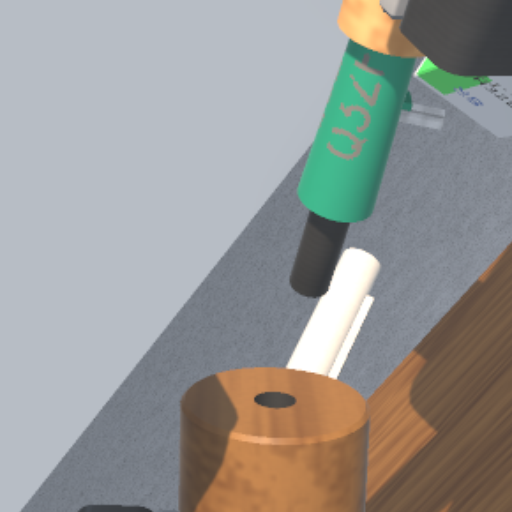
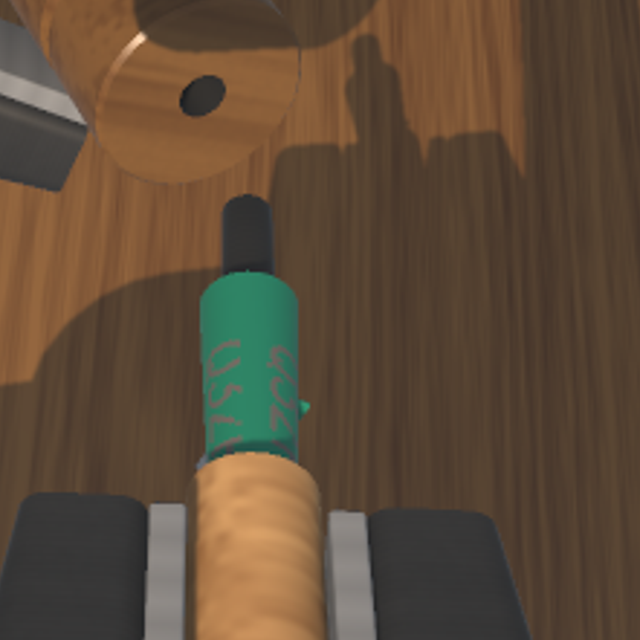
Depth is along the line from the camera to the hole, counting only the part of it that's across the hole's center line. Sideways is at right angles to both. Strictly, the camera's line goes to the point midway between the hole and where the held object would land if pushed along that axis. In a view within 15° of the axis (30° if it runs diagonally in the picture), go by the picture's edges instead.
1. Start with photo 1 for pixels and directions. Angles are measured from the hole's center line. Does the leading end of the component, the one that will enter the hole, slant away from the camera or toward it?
away
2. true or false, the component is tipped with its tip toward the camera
false
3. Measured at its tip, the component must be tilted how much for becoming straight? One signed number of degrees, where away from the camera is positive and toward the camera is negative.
-22°
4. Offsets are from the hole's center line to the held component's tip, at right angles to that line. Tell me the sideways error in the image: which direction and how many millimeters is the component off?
Right, 2.5 mm
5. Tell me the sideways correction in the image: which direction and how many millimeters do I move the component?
Left, 2.5 mm
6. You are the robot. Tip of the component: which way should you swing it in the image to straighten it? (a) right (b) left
a
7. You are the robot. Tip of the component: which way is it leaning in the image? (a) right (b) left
b
